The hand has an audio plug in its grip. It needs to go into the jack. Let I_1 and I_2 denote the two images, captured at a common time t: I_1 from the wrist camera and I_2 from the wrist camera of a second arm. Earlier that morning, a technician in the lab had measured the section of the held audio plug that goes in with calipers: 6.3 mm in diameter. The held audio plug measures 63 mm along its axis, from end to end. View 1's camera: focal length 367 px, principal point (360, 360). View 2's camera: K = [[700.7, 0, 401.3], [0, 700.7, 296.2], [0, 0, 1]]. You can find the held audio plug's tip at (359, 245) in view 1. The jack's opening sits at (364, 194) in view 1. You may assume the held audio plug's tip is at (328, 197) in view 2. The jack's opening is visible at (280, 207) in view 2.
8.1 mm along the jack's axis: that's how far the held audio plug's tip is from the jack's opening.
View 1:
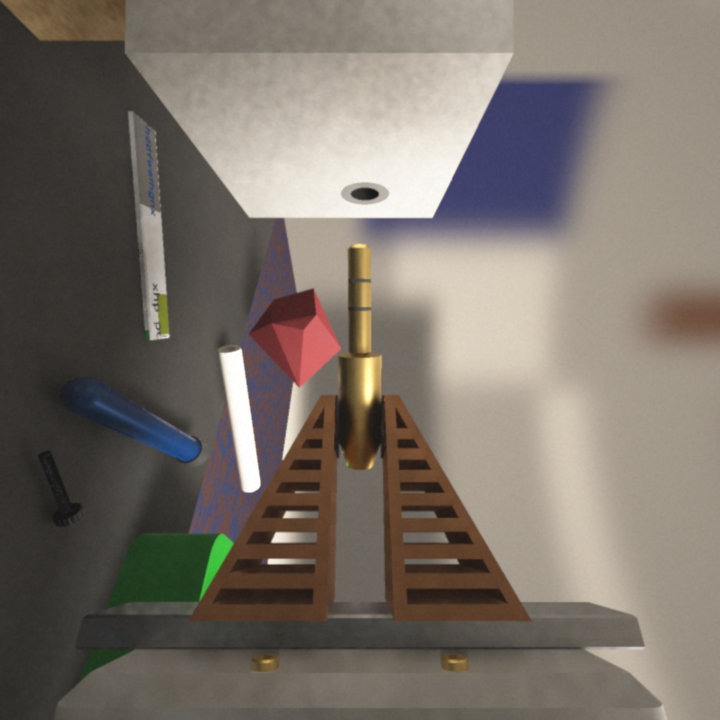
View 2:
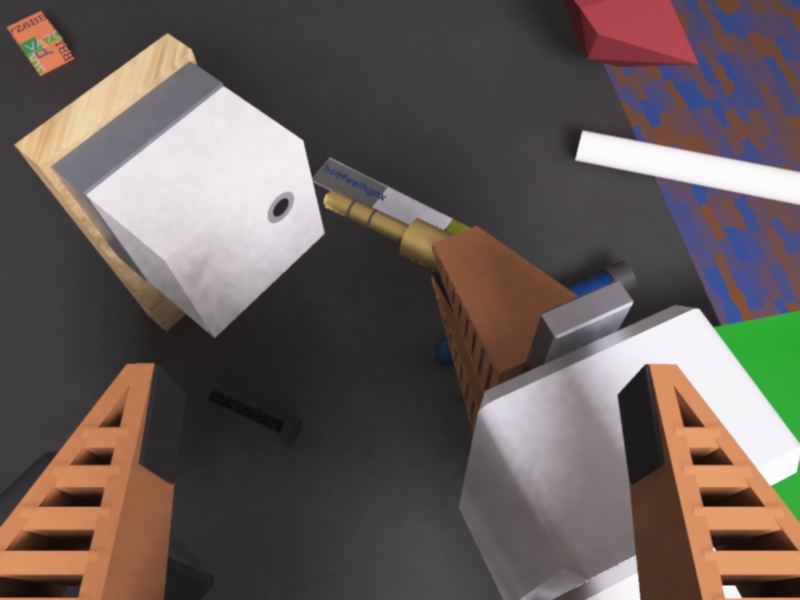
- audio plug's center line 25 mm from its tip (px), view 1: (359, 337)
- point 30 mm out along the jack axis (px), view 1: (364, 320)
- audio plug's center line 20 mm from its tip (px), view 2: (382, 223)
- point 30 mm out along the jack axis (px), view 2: (351, 259)
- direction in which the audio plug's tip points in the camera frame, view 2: [-0.86, -0.44, 0.27]
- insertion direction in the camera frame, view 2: [-0.76, -0.56, 0.32]
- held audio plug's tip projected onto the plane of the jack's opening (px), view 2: (309, 184)
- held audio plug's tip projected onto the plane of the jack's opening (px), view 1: (359, 215)

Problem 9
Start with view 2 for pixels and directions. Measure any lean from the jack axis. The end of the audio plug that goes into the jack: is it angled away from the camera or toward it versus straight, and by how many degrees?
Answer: Toward the camera, 4°

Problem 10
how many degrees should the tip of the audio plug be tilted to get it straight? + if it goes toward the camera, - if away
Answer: -4°

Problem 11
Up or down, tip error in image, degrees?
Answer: Down 9°

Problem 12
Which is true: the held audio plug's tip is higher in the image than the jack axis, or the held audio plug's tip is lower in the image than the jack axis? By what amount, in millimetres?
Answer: higher, 11.3 mm

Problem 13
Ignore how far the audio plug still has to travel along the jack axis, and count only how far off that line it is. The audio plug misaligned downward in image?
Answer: No

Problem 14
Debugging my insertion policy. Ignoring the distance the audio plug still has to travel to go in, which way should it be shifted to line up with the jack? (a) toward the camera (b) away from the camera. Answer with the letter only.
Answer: a

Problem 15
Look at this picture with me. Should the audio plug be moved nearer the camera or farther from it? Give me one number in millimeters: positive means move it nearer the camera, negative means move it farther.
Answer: +6.2 mm

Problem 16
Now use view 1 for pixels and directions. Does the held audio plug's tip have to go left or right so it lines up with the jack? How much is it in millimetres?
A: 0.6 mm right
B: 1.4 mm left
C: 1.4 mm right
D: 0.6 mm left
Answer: C

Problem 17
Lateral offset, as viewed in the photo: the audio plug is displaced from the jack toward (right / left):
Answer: Left
